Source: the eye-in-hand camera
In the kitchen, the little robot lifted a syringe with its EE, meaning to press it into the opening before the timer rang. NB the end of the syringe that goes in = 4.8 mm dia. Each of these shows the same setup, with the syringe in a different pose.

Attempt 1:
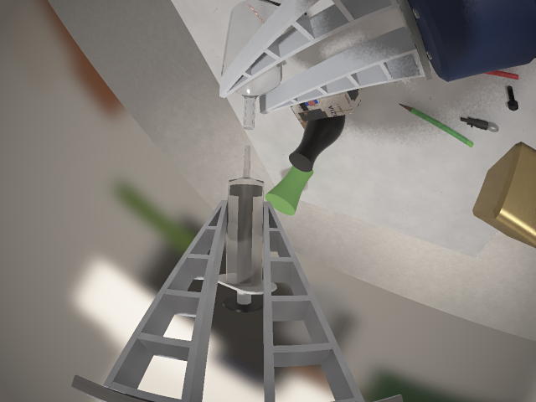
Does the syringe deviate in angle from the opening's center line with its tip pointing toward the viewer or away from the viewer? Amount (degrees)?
0°
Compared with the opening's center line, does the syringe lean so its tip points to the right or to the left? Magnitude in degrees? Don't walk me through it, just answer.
0°
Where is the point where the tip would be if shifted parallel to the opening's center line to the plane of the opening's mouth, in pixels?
(248,128)

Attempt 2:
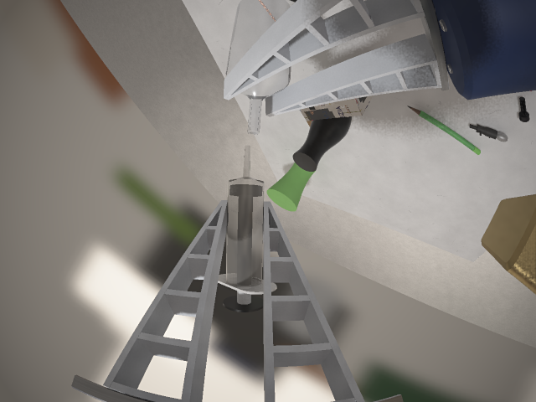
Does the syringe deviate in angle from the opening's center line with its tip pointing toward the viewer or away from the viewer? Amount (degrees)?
away, 3°
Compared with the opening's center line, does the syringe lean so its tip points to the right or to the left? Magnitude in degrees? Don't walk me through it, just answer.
left, 2°
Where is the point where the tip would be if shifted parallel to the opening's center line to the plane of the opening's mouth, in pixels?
(248,135)
